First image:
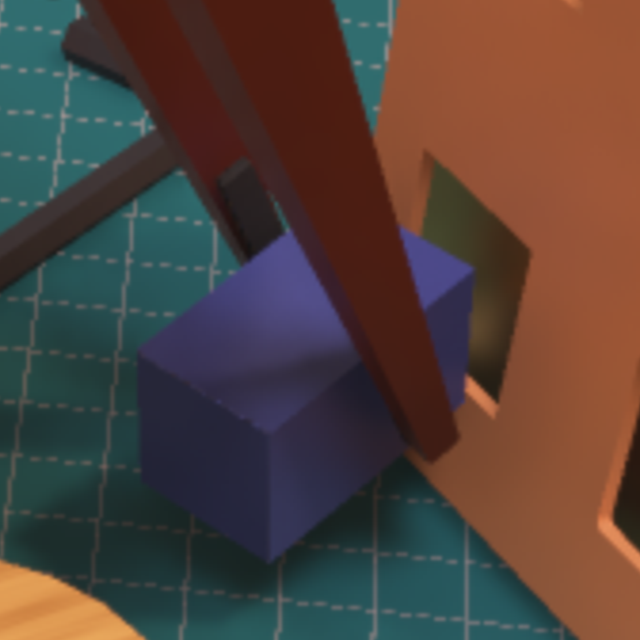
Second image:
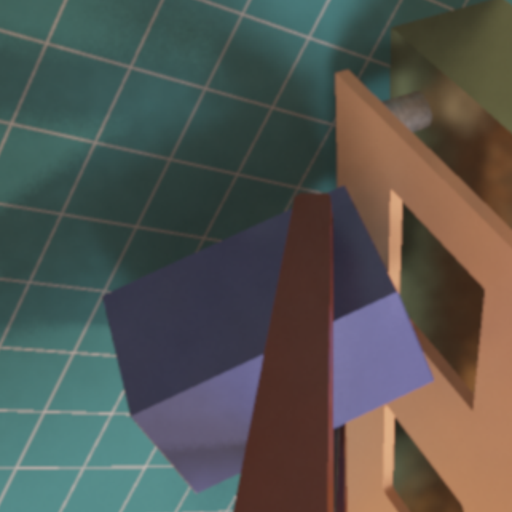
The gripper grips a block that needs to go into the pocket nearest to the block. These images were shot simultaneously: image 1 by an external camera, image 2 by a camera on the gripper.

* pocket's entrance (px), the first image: (459, 284)
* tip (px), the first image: (403, 296)
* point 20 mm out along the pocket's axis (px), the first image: (302, 324)
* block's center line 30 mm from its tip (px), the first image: (217, 446)
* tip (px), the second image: (390, 283)
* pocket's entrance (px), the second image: (431, 300)
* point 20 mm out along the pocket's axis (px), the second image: (289, 358)
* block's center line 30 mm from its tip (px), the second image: (167, 387)
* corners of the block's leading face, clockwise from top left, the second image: (345, 184), (397, 291), (434, 380), (383, 276)
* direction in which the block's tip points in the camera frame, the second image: [0.90, -0.42, 0.08]
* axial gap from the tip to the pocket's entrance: 4.7 mm
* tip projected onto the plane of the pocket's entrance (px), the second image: (422, 270)
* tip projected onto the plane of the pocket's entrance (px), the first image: (440, 287)
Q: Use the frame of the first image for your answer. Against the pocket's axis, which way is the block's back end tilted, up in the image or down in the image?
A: down
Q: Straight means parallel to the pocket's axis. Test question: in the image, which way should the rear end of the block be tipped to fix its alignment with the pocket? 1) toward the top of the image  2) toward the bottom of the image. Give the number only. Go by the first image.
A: 1
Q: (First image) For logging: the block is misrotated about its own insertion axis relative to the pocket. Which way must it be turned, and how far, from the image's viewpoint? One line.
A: counterclockwise 1.9 degrees
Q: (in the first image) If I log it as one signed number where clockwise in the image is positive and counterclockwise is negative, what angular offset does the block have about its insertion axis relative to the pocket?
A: 1.9°
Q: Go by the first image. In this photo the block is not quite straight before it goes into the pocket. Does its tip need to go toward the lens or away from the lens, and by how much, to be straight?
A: Toward the lens, 6.8°
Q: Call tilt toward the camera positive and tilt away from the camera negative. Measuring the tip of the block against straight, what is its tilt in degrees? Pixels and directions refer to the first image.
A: -6.8°
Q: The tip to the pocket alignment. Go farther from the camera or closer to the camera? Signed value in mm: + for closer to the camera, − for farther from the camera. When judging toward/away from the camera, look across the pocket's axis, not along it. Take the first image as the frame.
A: 4.0
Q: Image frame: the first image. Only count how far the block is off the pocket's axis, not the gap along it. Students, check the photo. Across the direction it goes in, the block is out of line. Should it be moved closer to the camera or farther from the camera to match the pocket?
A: Closer
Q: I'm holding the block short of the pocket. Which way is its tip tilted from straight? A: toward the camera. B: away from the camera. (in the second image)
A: A
